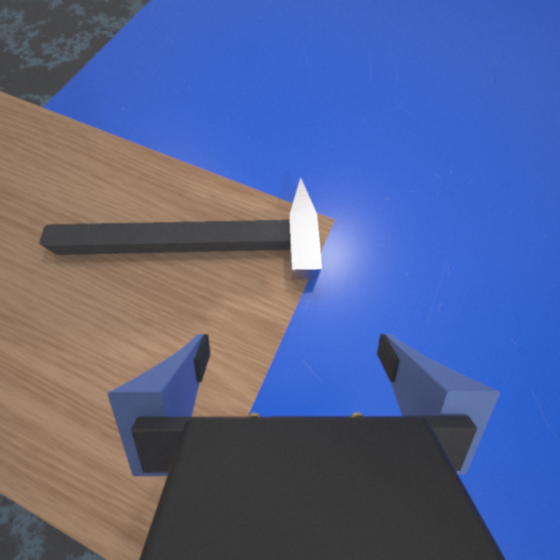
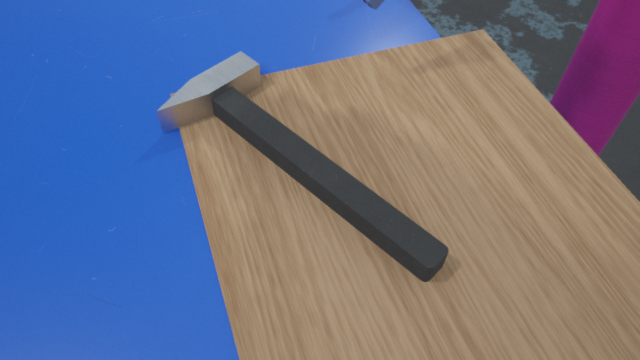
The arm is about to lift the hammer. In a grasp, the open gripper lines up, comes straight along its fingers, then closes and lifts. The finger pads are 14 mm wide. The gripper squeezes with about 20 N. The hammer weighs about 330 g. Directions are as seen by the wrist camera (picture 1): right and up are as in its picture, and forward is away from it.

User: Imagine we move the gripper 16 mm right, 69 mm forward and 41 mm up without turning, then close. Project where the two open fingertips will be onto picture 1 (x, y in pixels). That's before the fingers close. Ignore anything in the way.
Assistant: [251, 272] and [368, 272]

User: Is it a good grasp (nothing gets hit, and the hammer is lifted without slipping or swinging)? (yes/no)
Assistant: no

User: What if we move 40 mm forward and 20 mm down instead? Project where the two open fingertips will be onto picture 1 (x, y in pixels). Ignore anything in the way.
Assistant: [223, 360] and [357, 359]

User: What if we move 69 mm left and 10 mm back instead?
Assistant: [69, 348] and [249, 348]

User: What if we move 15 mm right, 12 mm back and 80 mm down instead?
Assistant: [234, 507] and [415, 506]

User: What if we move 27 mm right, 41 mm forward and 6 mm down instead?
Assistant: [263, 339] and [397, 339]

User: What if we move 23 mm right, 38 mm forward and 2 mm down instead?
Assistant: [256, 335] and [392, 335]

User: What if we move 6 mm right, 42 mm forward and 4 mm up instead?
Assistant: [233, 324] and [366, 324]

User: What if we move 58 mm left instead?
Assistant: [103, 343] and [272, 343]

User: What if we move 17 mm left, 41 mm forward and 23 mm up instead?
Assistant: [199, 297] and [332, 297]
